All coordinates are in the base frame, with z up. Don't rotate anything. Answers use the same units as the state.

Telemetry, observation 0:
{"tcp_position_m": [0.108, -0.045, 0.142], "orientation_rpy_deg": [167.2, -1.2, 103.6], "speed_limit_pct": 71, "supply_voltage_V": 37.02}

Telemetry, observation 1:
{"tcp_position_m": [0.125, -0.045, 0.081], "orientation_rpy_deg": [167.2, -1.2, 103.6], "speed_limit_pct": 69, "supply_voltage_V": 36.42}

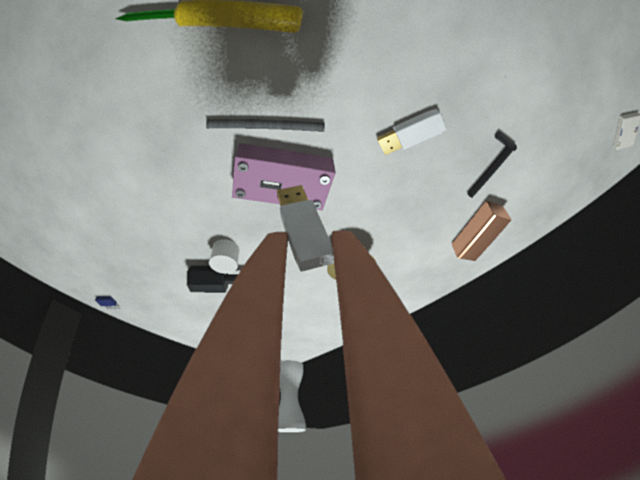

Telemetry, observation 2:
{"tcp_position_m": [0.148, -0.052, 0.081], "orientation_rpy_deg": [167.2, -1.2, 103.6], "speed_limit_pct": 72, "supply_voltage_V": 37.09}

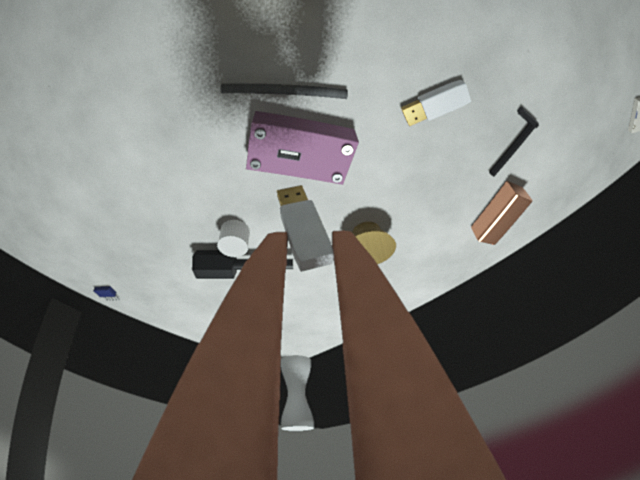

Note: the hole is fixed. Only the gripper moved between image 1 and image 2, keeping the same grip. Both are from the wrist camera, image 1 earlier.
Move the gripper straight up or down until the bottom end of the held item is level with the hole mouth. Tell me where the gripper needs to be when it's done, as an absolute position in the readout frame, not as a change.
[0.148, -0.052, 0.043]
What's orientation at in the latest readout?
[167.2, -1.2, 103.6]
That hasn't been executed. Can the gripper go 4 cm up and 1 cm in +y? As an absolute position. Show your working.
Now at [0.148, -0.052, 0.081]
Move by [0.000, 0.010, 0.040]
x: 0.148 + 0.000 = 0.148
y: -0.052 + 0.010 = -0.042
z: 0.081 + 0.040 = 0.121
Final answer: [0.148, -0.042, 0.121]
